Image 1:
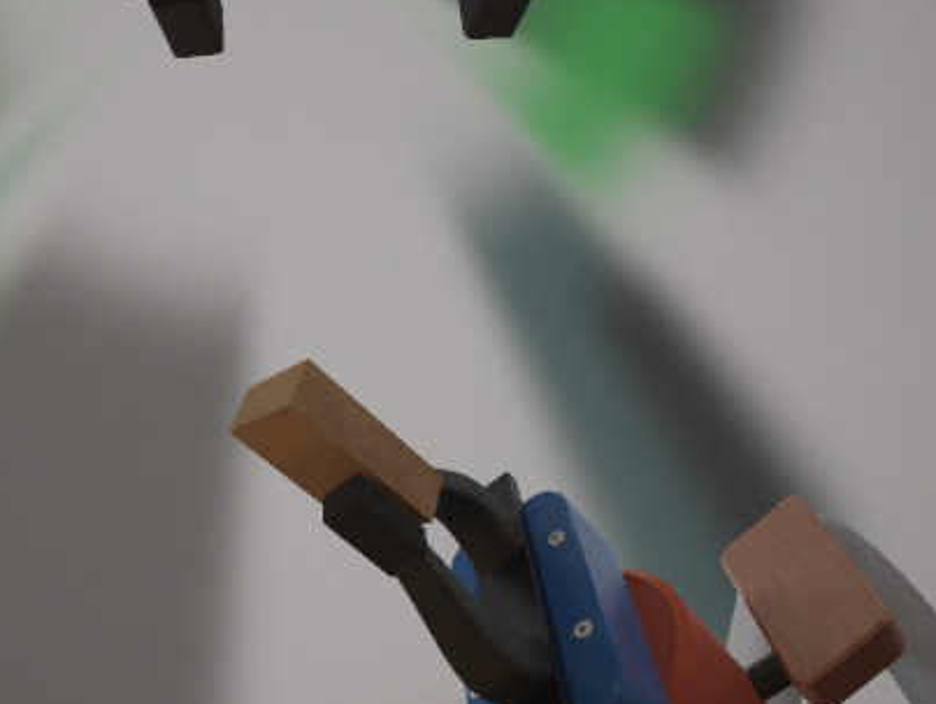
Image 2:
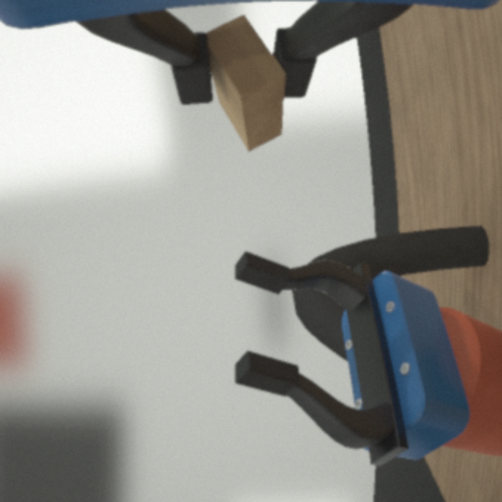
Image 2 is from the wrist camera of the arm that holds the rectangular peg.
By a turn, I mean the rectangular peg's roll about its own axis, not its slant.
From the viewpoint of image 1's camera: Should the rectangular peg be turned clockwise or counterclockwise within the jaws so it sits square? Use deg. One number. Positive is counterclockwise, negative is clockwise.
24
